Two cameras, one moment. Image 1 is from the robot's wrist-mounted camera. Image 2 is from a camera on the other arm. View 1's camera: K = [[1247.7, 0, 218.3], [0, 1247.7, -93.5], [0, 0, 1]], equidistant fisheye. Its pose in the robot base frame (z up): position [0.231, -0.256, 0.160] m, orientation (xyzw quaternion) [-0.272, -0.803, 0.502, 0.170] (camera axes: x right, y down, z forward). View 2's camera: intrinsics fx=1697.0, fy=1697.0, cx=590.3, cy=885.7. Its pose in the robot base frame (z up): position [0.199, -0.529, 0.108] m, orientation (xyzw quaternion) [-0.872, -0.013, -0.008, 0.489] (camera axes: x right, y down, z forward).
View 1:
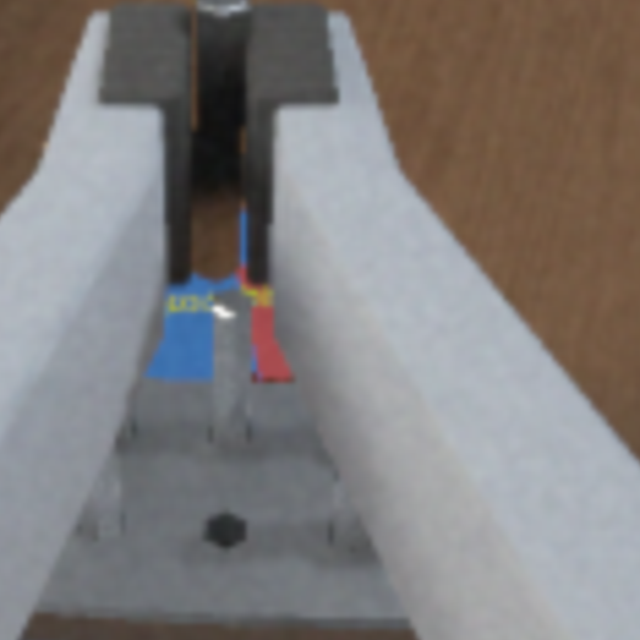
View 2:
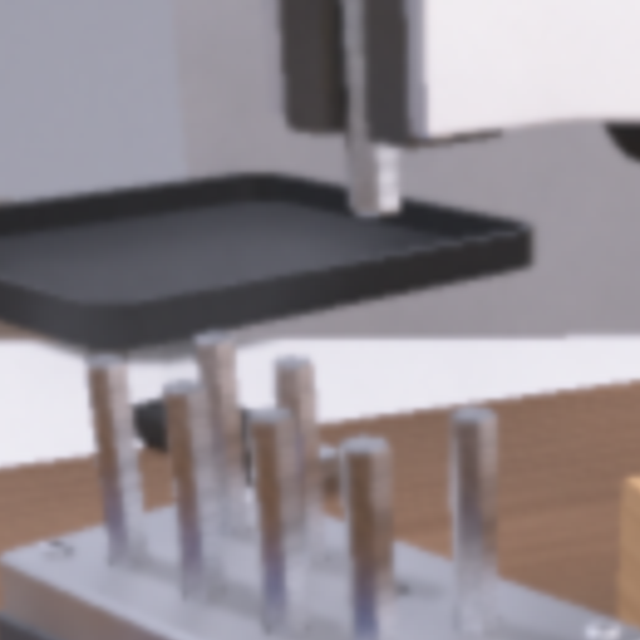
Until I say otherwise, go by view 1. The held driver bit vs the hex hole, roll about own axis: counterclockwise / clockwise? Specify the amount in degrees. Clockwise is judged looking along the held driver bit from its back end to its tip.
Unclear from this view: probably between 17° clockwise and 17° counterclockwise. I'd look again from closer, or from another side.
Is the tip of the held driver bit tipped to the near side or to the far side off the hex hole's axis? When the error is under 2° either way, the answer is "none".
none
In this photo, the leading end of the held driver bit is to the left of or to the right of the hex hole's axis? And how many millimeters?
1.2 mm left
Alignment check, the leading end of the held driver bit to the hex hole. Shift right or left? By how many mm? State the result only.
1.2 mm right
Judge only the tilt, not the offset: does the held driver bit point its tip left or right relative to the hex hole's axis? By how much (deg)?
1° left
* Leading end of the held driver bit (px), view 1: (215, 267)
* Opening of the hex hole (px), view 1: (225, 530)
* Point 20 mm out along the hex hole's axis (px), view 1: (226, 431)
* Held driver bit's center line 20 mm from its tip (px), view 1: (219, 107)
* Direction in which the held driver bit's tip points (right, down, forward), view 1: [-0.02, 0.90, 0.43]
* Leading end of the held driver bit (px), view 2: (374, 210)
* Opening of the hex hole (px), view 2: (387, 590)
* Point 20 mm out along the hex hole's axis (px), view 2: (381, 430)
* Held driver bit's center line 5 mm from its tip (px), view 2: (371, 161)
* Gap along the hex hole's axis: 44.9 mm
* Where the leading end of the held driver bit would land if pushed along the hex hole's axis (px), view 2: (388, 594)
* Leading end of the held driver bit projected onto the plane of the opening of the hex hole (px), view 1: (215, 523)
